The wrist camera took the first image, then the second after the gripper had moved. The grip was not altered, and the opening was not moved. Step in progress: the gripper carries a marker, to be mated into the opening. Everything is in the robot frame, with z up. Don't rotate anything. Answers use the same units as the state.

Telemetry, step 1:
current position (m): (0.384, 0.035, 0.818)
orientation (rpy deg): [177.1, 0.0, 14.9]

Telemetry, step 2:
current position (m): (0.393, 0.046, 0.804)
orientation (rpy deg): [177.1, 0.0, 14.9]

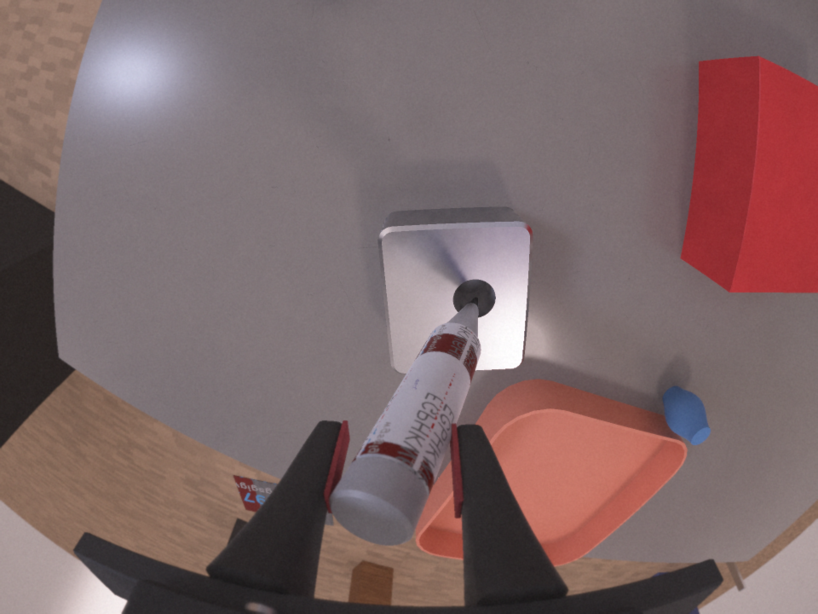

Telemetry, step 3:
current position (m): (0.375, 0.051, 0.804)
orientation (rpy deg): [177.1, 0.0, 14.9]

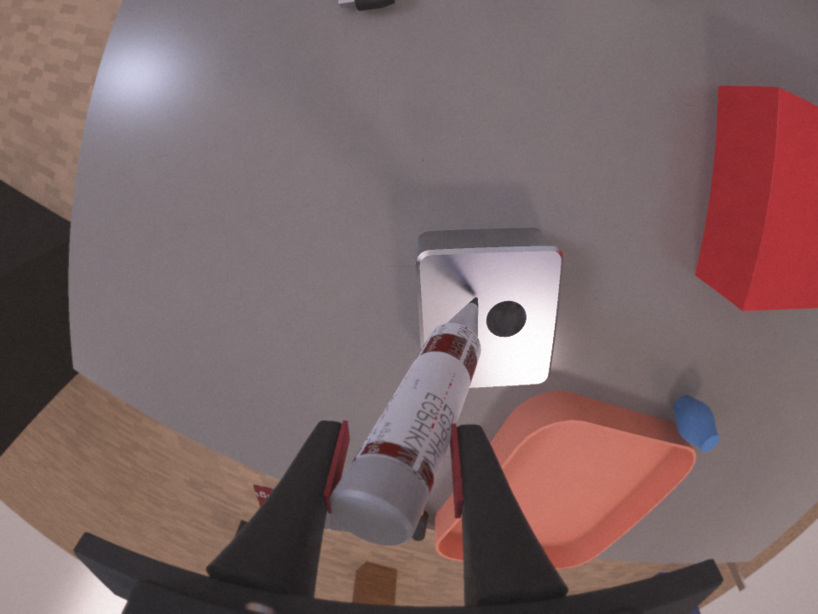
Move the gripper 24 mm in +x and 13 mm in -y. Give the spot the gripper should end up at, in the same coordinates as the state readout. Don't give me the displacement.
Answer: (0.399, 0.038, 0.804)

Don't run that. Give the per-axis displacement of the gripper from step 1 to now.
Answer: (-0.009, 0.016, -0.014)

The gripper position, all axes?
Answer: (0.375, 0.051, 0.804)
